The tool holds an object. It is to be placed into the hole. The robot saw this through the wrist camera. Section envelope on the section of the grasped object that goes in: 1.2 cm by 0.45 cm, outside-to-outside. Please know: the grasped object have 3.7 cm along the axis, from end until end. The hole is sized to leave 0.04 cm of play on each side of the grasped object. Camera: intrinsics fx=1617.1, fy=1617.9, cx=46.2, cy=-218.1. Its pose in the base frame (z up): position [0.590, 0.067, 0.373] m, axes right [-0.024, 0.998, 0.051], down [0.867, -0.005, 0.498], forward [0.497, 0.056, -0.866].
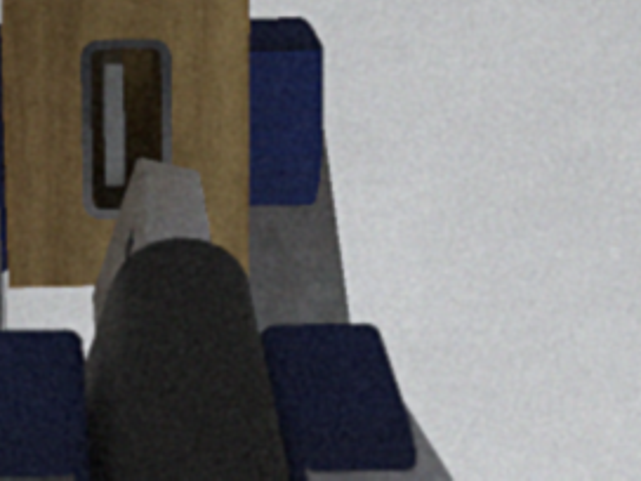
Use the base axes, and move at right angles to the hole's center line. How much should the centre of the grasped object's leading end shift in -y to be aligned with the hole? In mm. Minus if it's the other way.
0.9
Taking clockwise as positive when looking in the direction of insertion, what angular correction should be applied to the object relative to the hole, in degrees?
-16.1°
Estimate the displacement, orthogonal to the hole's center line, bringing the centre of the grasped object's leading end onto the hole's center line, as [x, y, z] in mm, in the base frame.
[-3.9, -0.9, -1.3]
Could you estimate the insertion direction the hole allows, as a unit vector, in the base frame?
[0.32, 0.05, -0.95]
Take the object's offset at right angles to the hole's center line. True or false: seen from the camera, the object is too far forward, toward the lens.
False
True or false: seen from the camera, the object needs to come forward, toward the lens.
True
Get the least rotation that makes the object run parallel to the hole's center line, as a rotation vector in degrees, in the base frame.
[1, -9, 0]
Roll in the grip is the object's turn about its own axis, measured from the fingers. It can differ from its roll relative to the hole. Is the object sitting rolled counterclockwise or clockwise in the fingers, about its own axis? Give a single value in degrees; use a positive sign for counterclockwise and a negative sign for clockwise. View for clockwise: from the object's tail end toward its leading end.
-16.2
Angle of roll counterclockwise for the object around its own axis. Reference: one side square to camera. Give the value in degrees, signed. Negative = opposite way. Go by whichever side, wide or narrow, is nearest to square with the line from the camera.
-21.6
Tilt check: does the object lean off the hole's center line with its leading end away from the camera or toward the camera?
toward
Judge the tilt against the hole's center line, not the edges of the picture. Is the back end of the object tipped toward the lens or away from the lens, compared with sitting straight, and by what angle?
Away from the lens, 8.8°
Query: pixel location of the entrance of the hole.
(126, 129)
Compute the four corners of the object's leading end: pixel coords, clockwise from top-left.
(137, 155), (200, 169), (151, 309), (90, 296)
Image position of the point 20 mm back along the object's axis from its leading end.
(168, 442)
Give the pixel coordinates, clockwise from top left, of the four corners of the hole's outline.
(89, 49), (161, 47), (162, 208), (92, 210)
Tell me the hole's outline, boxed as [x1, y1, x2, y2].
[89, 47, 162, 210]
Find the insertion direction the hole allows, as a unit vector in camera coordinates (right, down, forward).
[0.00, -0.20, 0.98]
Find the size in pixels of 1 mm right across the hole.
13.4
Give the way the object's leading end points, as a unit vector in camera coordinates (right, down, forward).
[-0.01, -0.34, 0.94]
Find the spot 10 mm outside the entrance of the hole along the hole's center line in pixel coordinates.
(134, 189)
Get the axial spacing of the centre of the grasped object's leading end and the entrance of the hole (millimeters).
8.4 mm
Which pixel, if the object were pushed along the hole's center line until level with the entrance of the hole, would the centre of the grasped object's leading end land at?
(138, 181)
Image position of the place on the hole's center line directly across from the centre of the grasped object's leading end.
(132, 179)
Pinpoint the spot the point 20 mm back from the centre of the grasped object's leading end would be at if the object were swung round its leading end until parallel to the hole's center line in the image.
(166, 396)
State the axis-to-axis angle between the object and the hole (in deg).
8.8°
